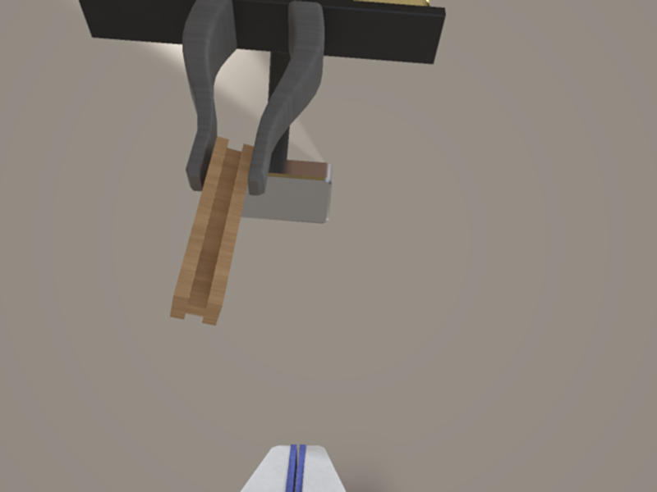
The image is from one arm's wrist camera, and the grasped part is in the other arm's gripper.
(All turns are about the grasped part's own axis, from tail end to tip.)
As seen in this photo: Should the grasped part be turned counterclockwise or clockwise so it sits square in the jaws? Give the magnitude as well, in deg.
counterclockwise, 15.4 deg

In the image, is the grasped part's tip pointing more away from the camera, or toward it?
toward

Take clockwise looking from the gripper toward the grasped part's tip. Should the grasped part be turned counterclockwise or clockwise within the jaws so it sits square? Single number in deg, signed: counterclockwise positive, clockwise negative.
-15.4
